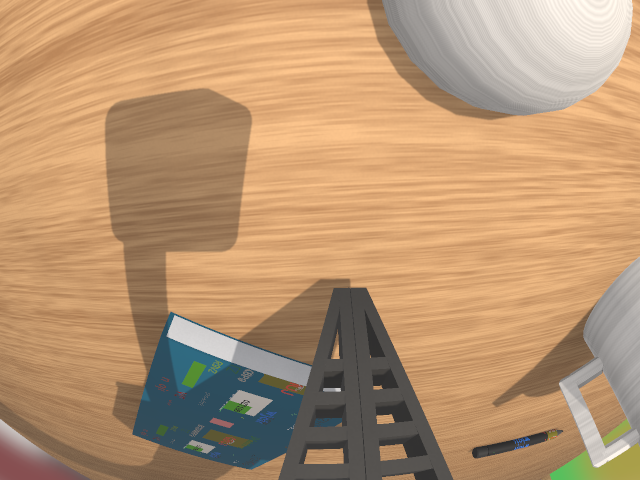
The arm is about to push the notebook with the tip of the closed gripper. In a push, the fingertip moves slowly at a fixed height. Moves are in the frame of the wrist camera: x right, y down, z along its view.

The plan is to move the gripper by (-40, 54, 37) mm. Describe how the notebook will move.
It slides along with almost no turn.

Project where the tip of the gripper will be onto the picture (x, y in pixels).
(254, 393)

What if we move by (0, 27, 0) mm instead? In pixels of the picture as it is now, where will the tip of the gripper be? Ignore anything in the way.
(347, 376)
